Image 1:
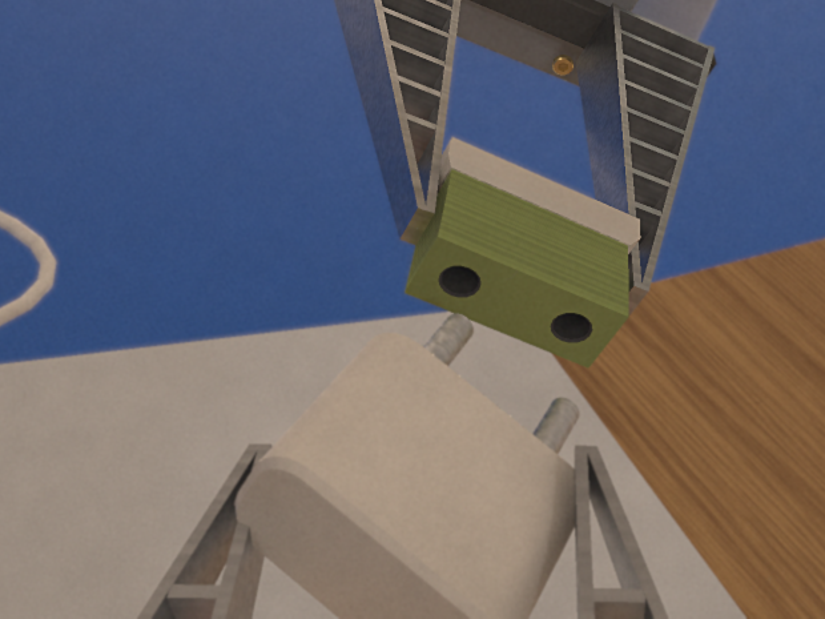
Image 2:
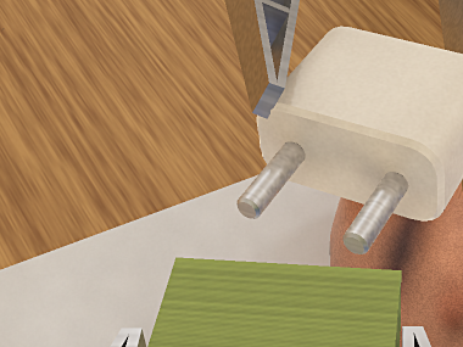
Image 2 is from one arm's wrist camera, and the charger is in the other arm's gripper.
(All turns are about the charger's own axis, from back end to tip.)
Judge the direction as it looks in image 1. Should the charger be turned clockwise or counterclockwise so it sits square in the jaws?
counterclockwise

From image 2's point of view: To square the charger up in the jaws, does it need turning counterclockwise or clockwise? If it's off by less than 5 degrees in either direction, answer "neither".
clockwise

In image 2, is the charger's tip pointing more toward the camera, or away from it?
toward

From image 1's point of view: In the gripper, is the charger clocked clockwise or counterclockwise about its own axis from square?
clockwise
